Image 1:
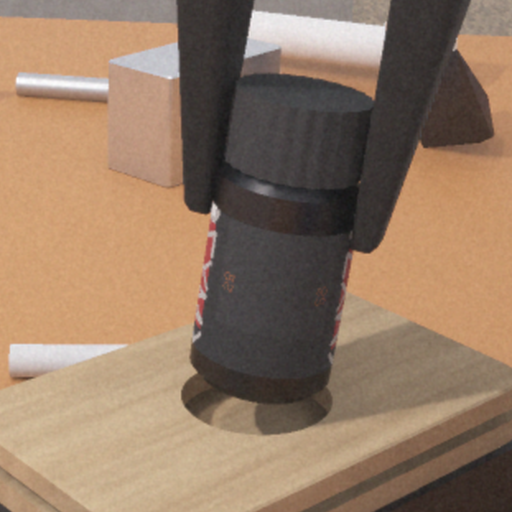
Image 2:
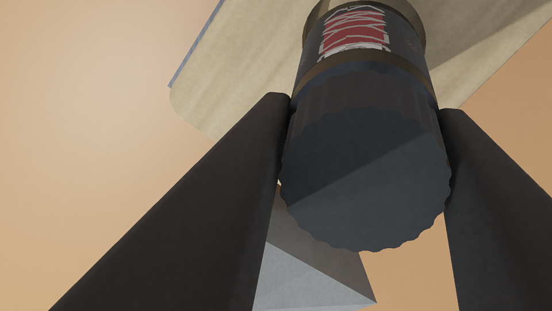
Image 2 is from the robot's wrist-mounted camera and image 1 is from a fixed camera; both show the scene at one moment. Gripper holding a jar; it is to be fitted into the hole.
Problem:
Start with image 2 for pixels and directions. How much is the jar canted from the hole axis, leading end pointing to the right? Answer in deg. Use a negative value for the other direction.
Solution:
-5

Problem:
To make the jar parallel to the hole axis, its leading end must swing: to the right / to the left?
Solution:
right

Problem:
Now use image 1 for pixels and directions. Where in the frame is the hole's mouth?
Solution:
(256, 396)

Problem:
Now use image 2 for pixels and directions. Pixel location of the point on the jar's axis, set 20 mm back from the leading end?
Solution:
(361, 96)

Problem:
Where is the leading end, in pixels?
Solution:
(361, 55)

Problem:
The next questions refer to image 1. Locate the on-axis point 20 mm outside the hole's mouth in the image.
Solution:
(261, 284)

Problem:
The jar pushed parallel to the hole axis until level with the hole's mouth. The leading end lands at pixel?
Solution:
(256, 398)

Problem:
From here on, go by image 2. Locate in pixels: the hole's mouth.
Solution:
(362, 45)

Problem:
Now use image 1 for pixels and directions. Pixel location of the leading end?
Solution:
(257, 377)

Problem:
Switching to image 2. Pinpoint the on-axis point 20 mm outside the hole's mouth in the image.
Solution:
(351, 89)

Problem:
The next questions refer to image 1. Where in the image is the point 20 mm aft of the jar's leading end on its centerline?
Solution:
(276, 262)

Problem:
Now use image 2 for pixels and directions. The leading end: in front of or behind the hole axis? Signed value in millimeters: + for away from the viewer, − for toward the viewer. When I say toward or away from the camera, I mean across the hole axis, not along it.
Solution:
0.6

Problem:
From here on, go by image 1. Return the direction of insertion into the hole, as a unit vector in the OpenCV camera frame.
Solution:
[-0.03, 0.95, 0.32]

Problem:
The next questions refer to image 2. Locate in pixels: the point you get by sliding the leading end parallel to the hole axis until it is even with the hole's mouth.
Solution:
(363, 48)

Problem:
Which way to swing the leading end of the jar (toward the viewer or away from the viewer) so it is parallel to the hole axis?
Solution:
toward

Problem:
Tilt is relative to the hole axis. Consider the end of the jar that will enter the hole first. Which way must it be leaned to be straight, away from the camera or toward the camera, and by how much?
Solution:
Toward the camera, 5°

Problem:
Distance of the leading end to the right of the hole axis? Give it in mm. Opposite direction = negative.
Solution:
0.3

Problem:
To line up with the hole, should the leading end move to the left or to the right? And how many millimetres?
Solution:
0.3 mm left

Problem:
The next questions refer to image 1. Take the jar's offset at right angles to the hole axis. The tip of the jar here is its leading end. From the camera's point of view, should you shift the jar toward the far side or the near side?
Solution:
The far side

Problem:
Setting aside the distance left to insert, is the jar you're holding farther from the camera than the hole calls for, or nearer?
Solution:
Nearer
